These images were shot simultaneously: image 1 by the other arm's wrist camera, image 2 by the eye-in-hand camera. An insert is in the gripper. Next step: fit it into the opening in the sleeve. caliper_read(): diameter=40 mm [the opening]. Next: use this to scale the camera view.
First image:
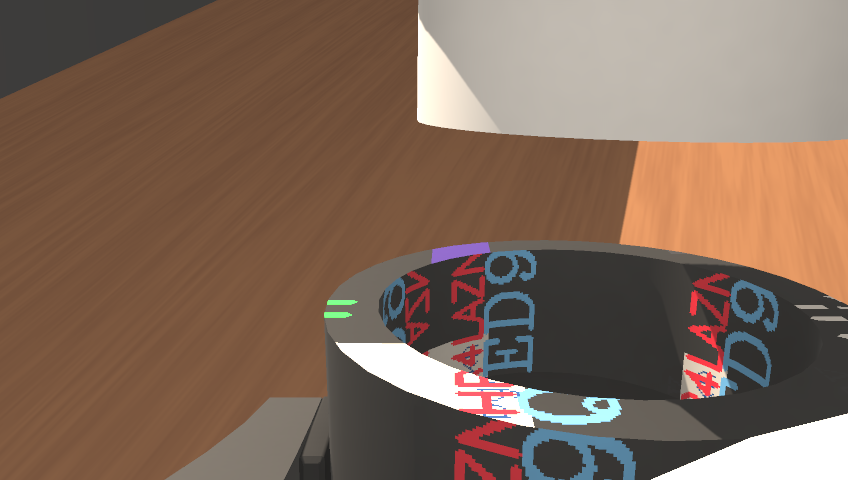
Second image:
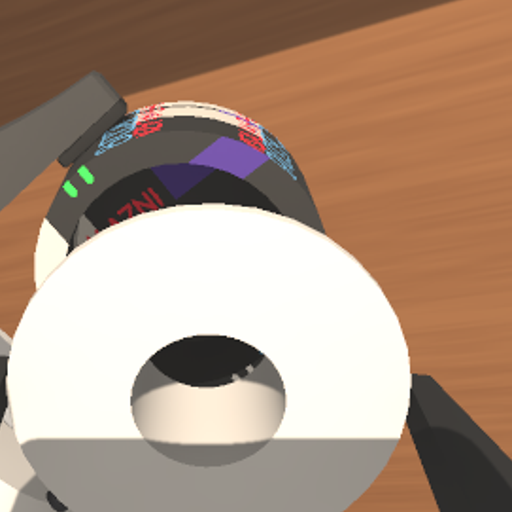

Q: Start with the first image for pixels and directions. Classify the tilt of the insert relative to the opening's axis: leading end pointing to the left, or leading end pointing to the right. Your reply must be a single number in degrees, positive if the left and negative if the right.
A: 1
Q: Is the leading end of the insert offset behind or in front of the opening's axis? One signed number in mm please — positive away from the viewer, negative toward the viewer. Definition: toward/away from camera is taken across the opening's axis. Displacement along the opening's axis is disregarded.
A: 3.2
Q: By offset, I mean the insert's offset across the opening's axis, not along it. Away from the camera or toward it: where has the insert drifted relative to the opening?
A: Away from it
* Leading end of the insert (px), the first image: [620, 122]
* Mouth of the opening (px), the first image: [583, 301]
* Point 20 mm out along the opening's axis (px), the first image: [595, 91]
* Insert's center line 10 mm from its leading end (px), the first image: [629, 11]
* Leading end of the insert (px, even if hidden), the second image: [206, 330]
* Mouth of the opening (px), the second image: [182, 281]
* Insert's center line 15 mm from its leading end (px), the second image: [207, 380]
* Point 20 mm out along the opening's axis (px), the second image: [180, 334]
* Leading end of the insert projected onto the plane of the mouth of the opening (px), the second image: [205, 286]
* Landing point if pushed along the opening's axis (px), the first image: [608, 293]
